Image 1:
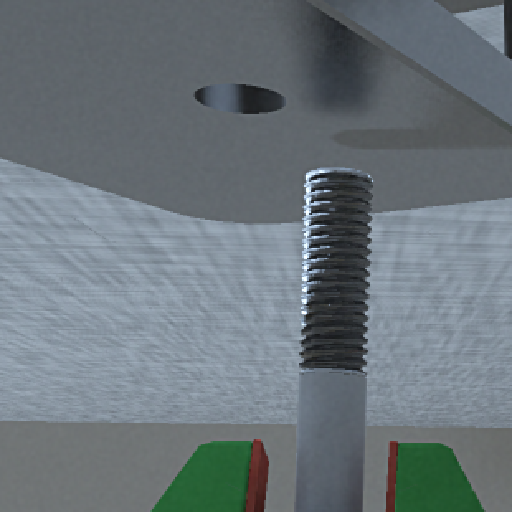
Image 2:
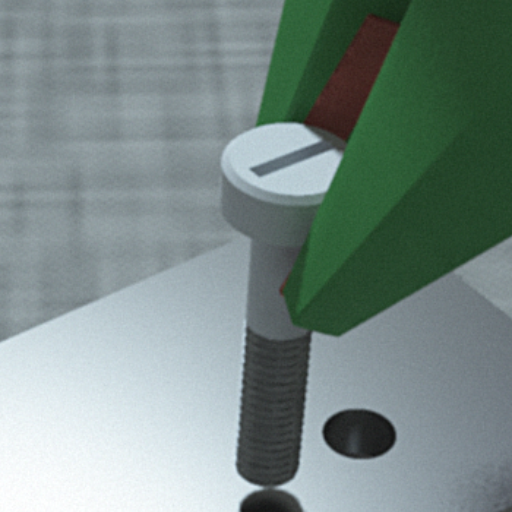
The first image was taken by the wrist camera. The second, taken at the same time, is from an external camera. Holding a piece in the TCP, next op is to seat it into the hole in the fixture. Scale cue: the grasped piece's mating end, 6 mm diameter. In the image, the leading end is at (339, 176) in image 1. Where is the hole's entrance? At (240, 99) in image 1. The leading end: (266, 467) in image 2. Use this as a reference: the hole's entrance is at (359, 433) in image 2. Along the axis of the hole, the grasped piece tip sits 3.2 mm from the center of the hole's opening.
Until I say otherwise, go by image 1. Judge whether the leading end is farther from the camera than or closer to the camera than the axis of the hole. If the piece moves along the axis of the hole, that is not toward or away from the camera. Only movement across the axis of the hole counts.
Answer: farther
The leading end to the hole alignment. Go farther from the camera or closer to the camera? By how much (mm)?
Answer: closer, 9.0 mm
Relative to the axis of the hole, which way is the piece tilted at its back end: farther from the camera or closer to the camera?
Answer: closer
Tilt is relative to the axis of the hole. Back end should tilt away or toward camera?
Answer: away
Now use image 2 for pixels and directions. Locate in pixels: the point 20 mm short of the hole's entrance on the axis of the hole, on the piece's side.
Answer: (373, 267)
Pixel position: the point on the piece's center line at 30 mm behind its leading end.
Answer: (289, 195)
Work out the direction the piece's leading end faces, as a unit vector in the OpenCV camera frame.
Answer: [-0.05, 0.80, 0.60]
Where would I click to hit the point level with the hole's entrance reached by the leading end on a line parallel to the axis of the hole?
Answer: (265, 492)
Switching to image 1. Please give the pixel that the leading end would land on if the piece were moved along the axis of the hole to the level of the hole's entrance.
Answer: (339, 139)
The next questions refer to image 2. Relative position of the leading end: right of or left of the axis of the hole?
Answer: left
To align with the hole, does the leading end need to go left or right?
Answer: right
